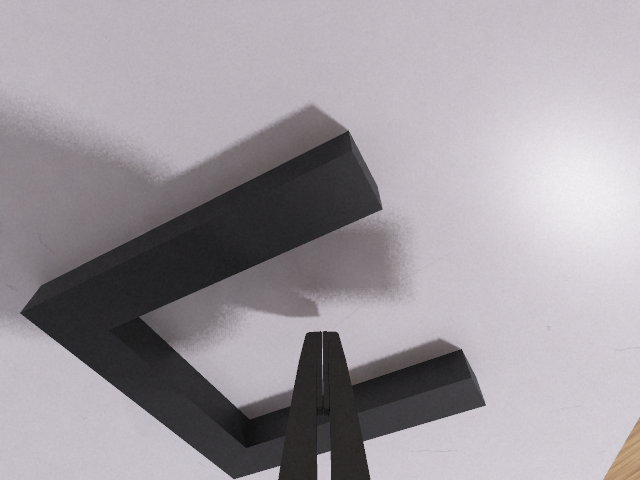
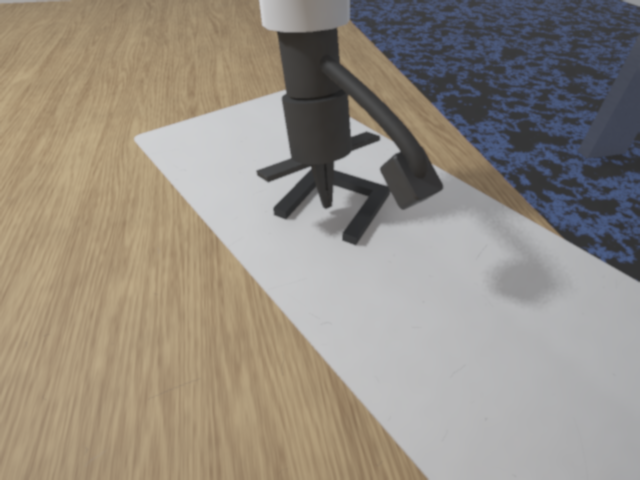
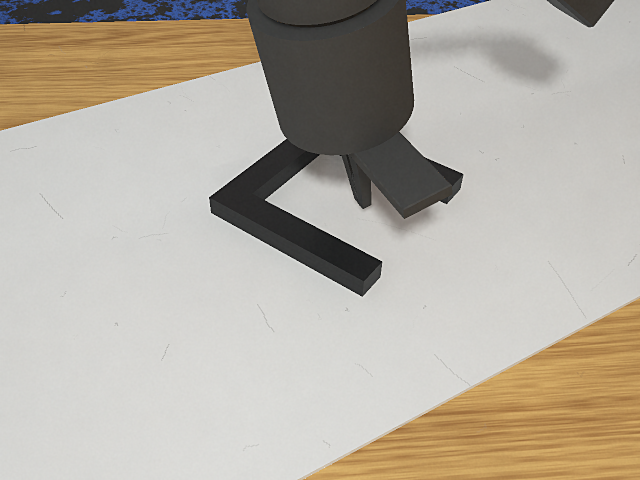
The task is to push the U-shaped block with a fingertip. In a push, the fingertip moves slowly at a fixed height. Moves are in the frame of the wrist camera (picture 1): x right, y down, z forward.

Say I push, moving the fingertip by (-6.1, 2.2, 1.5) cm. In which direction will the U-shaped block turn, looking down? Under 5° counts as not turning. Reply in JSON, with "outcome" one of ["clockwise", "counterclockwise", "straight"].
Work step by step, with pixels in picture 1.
The push goes from (322, 335) to (127, 396).
In picture 1, it goes mostly left.
The center of mass is at (247, 359).
The push's line passes through the center of mass.
Pushing left, through the center of mass, slides it with almost no turn.
Answer: {"outcome": "straight"}

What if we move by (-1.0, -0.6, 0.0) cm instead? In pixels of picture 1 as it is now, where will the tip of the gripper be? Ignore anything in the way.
(284, 315)
